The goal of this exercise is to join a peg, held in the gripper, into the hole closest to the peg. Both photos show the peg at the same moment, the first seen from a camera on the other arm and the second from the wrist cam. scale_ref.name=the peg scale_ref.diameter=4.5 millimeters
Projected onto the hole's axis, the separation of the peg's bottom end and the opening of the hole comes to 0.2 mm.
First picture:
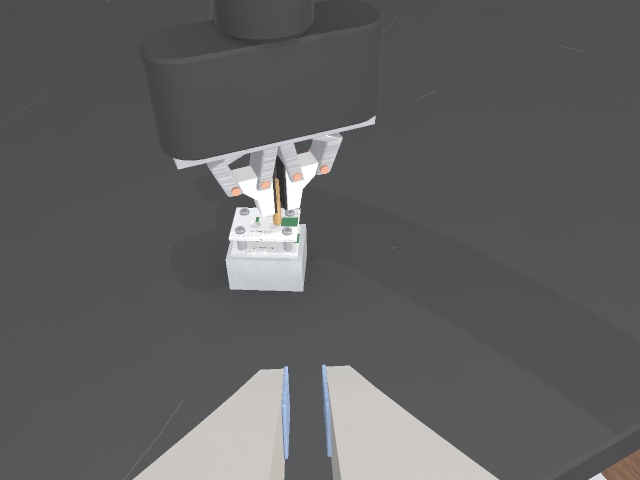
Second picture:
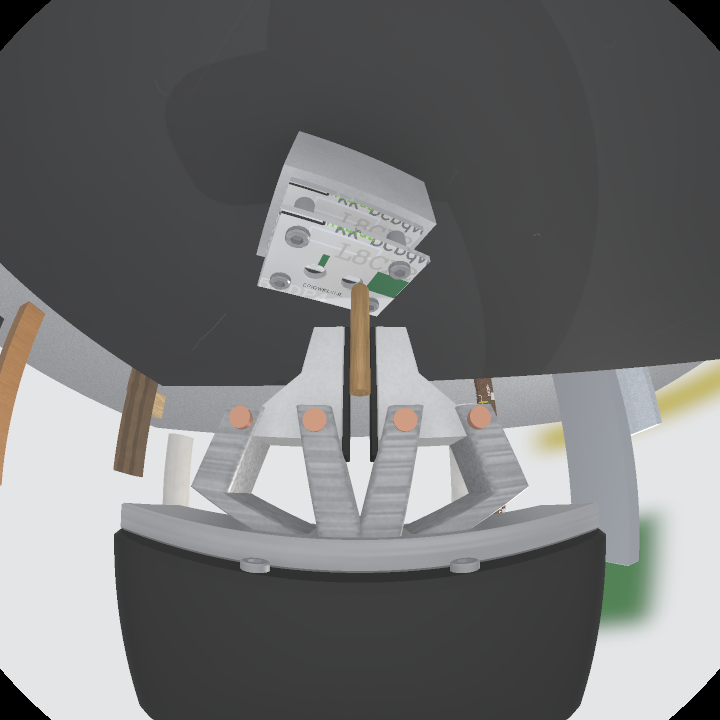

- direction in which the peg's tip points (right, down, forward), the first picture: [0.02, 0.76, 0.65]
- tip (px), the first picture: (277, 224)
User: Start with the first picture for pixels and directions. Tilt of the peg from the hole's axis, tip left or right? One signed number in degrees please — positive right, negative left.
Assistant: 0.0
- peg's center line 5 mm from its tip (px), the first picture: (277, 217)
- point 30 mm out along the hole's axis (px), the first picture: (269, 180)
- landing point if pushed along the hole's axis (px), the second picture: (359, 284)
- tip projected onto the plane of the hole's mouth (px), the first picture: (277, 224)
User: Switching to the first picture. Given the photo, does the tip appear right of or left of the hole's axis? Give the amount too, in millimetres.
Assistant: 2 mm right
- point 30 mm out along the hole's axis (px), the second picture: (349, 394)
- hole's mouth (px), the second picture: (351, 283)
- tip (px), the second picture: (359, 285)
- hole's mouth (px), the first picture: (273, 225)
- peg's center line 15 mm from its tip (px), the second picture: (359, 334)
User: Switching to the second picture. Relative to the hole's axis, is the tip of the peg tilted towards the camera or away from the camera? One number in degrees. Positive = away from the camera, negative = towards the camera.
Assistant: 0.0
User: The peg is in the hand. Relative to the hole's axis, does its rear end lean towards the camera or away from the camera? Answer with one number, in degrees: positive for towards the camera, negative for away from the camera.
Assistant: 0.0
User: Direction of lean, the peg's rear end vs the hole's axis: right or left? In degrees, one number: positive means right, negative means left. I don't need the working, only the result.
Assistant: 0.0
